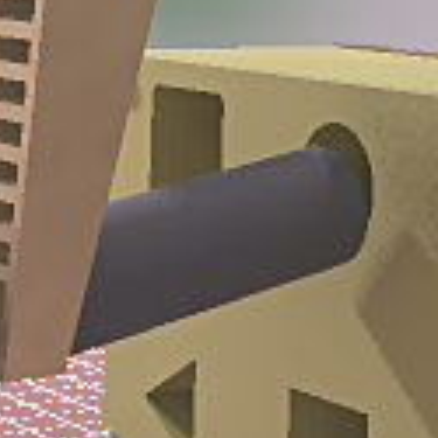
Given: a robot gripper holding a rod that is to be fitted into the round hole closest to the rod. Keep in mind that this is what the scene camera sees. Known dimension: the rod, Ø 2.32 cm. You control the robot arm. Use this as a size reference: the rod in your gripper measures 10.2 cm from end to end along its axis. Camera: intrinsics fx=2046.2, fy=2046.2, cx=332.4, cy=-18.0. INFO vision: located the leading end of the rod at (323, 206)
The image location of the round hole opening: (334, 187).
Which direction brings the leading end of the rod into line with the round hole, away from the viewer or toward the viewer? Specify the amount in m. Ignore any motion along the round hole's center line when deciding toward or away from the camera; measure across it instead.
Away, 0.002 m

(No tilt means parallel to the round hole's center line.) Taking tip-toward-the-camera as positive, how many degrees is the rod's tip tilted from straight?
-9 degrees

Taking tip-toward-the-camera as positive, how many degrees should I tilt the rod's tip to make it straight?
9 degrees
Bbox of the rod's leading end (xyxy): [280, 146, 368, 265]
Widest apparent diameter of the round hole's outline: 130 px
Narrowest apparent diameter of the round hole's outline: 75 px
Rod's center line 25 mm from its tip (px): (226, 235)
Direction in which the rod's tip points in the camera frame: [0.69, -0.14, 0.71]
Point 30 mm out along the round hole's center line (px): (201, 194)
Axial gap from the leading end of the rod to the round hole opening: 0.004 m
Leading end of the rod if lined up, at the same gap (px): (317, 188)
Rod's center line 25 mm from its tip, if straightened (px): (211, 212)
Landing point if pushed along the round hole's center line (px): (341, 205)
